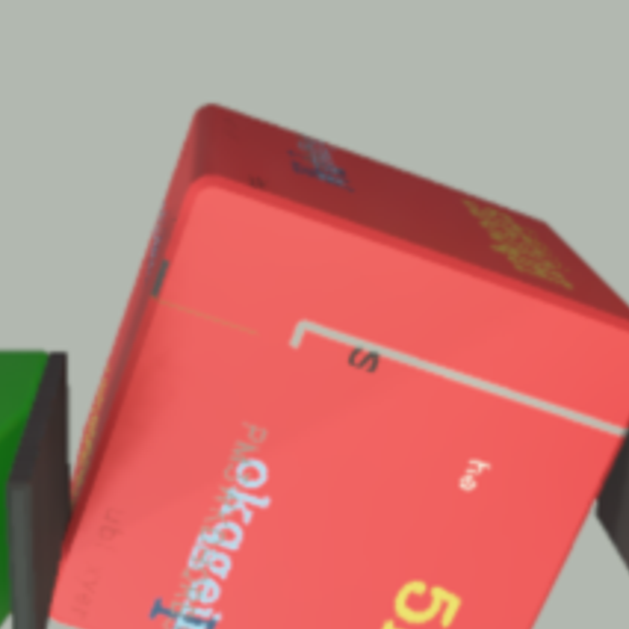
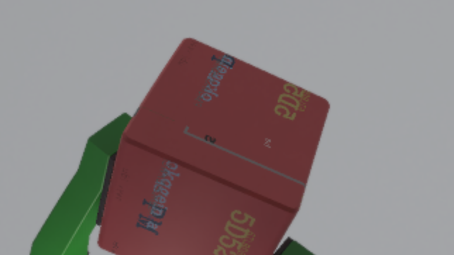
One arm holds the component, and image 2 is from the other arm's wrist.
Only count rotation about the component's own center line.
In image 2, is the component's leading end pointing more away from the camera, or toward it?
Toward
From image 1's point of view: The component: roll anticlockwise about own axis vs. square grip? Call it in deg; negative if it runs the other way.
-19
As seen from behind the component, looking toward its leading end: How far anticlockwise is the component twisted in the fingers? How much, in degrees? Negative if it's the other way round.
-19
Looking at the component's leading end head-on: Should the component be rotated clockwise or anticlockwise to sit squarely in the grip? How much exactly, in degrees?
19° clockwise
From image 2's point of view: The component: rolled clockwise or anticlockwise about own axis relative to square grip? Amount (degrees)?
19° anticlockwise
